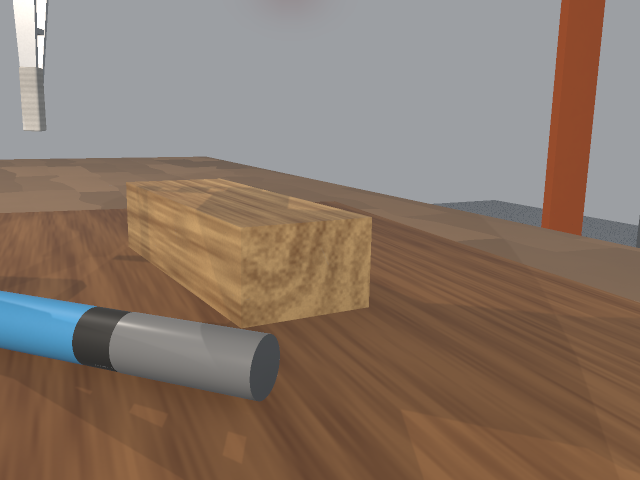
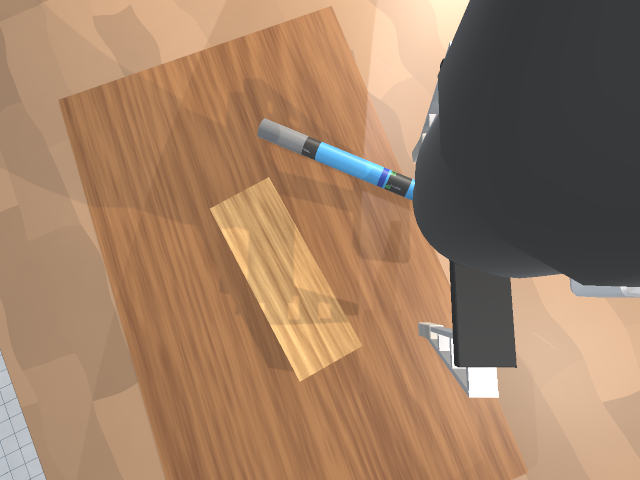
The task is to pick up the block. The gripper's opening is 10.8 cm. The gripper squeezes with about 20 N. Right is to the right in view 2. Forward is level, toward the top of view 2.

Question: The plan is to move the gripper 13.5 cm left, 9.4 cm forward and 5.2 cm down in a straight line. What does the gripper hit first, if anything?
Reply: The block
